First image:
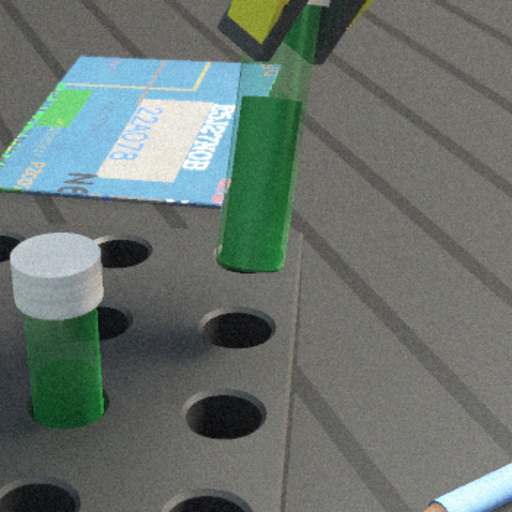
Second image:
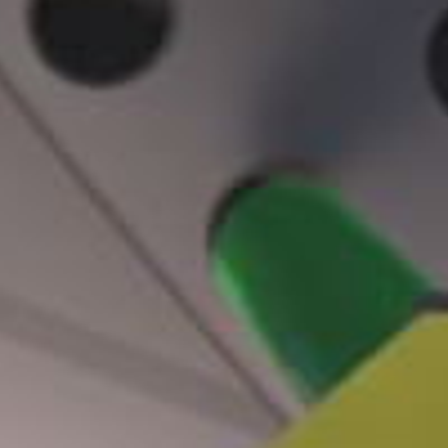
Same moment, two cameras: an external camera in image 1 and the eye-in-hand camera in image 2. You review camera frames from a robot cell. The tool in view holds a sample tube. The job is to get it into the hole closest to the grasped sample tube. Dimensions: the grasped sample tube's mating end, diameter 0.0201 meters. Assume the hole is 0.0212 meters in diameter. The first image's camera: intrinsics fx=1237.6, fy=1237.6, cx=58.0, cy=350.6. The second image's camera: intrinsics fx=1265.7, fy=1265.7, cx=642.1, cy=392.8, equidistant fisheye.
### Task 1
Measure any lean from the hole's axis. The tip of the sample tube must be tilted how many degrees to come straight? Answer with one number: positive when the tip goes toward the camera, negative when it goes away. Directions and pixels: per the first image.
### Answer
-20°
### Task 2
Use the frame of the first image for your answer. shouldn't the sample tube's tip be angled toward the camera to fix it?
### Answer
no
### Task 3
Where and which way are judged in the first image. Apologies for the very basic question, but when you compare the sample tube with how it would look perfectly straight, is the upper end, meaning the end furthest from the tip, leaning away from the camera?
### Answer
Yes
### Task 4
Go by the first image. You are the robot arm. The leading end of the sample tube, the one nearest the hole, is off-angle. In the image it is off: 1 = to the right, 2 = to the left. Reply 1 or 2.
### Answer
2
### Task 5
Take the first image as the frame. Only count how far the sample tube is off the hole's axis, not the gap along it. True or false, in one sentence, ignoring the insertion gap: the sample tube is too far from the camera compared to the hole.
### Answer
False, it is not too far from the camera.
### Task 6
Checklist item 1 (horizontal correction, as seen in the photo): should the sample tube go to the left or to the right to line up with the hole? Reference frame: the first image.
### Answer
Left
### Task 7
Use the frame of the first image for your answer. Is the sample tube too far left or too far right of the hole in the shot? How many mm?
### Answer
Right, 3 mm
